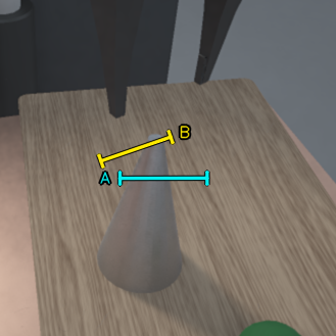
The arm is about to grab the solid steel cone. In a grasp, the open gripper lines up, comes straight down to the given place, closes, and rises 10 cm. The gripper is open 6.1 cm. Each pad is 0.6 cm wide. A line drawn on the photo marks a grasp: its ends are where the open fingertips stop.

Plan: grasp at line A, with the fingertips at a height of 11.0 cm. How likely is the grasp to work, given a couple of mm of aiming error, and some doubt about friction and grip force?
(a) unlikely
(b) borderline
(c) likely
a
